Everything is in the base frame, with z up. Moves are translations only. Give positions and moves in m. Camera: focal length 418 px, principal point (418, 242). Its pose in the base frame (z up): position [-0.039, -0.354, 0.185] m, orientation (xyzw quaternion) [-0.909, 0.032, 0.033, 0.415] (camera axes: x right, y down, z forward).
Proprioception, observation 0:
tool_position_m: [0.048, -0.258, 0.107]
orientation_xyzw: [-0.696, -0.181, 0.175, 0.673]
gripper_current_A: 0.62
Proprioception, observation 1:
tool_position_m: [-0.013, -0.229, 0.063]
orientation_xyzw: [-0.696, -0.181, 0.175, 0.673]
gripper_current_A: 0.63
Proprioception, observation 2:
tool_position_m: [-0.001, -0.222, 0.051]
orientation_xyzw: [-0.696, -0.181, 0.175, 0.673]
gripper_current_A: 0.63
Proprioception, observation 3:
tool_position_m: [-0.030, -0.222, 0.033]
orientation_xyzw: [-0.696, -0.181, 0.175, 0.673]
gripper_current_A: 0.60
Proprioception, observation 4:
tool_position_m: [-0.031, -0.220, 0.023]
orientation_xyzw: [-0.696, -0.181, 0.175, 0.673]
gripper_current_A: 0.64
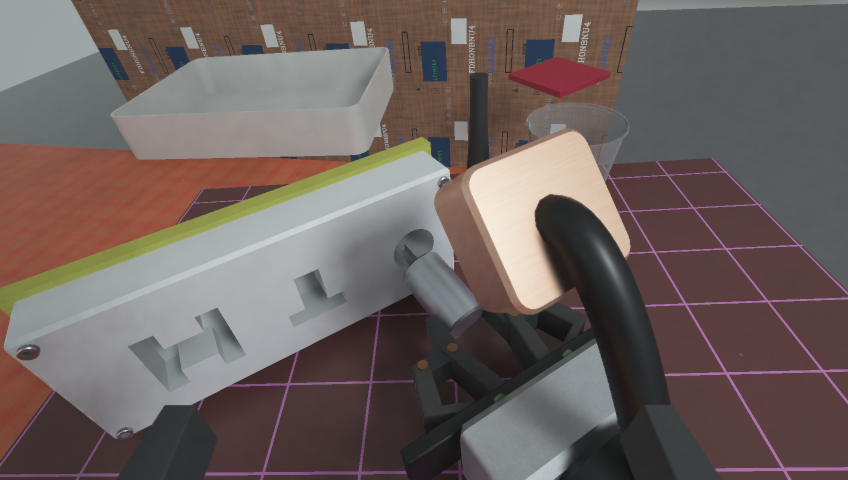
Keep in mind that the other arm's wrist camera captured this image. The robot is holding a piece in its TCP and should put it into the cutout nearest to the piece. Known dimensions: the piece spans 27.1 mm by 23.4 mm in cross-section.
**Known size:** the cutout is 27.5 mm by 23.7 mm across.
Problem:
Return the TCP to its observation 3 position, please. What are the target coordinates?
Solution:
[-0.030, -0.222, 0.033]

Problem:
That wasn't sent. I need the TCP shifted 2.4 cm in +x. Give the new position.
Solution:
[-0.007, -0.220, 0.023]

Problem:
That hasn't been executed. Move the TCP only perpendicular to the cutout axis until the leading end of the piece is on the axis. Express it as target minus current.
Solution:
[0.000, 0.000, 0.009]

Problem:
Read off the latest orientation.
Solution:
[-0.696, -0.181, 0.175, 0.673]
